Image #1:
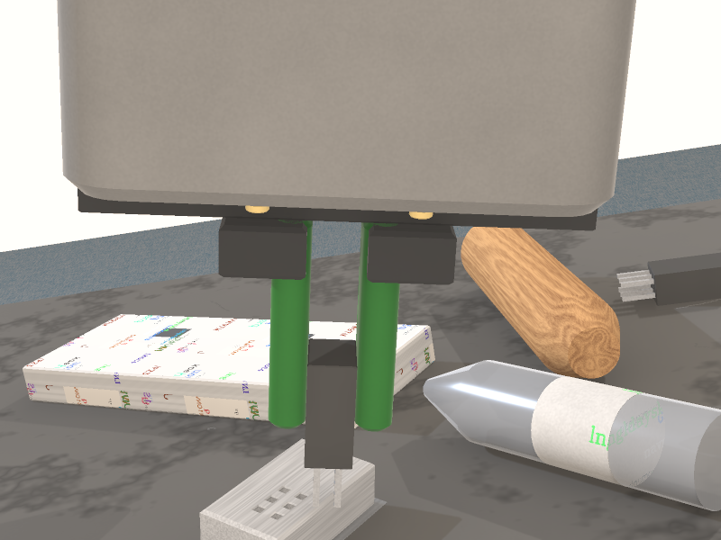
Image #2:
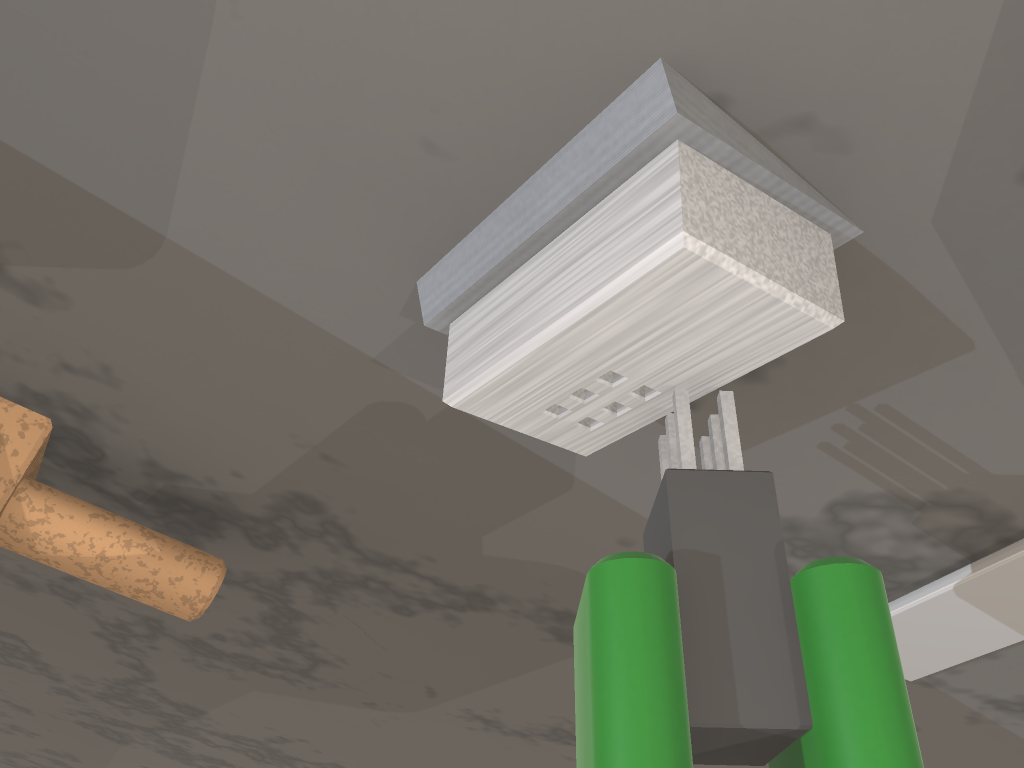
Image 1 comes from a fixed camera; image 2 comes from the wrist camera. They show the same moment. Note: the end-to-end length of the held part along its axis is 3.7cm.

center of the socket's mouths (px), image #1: (280, 502)
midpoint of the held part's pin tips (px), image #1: (326, 494)
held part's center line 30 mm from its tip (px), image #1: (331, 380)
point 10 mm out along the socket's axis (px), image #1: (280, 466)
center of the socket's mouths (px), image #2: (599, 402)
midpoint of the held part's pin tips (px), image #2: (693, 417)
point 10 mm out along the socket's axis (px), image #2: (599, 479)
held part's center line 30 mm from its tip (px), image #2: (721, 673)
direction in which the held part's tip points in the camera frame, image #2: [0.02, -0.83, 0.55]
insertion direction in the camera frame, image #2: [0.05, -0.86, 0.50]
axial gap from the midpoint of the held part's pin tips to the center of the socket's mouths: 1.7 mm
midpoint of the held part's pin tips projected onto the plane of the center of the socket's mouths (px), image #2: (693, 404)
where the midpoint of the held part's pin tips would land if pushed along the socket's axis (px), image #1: (326, 500)
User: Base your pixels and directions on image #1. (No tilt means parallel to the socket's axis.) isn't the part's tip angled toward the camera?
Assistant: yes
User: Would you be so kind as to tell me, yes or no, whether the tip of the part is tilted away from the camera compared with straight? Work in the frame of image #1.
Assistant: No
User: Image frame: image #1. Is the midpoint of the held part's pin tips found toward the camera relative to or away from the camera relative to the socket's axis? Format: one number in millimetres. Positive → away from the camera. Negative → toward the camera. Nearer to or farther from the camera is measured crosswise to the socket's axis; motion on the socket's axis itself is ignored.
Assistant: 0.5
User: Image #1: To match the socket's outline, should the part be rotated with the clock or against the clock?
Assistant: with
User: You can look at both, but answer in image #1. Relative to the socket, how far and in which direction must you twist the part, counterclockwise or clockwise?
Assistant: Twist it 34° clockwise.
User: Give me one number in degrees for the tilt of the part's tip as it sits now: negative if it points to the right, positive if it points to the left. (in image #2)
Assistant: +2°
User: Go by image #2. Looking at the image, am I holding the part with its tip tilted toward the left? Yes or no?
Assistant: Yes
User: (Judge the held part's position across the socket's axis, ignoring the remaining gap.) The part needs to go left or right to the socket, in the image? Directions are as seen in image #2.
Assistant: Left
